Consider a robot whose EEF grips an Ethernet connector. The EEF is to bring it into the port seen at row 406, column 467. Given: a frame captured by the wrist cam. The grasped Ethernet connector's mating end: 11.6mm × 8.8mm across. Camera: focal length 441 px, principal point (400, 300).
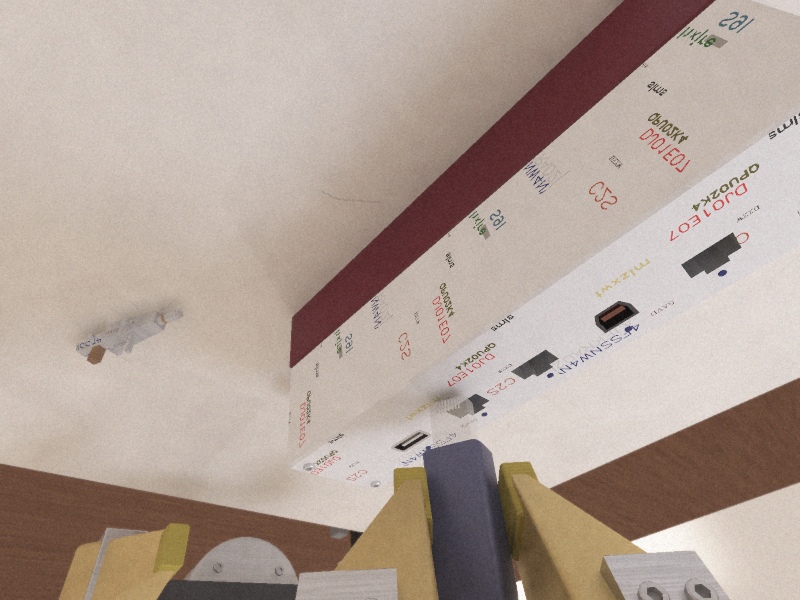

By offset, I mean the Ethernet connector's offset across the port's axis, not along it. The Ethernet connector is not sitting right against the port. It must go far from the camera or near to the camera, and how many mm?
Far from the camera, by 8 mm.
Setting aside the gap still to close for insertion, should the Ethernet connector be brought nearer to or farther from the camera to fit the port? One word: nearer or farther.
farther
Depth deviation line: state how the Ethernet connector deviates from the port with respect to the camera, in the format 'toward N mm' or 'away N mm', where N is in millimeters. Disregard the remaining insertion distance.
toward 8 mm
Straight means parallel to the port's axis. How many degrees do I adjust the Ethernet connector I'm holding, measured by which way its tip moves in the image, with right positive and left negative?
-6°
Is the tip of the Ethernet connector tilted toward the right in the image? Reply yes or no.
yes
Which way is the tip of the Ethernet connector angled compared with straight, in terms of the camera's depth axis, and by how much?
Toward the camera, 4°
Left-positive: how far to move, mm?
-5 mm
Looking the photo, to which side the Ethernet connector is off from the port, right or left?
Left
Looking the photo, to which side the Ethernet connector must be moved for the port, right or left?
Right
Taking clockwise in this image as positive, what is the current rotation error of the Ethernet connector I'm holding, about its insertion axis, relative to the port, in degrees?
+17°
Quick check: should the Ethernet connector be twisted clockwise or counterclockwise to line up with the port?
counterclockwise
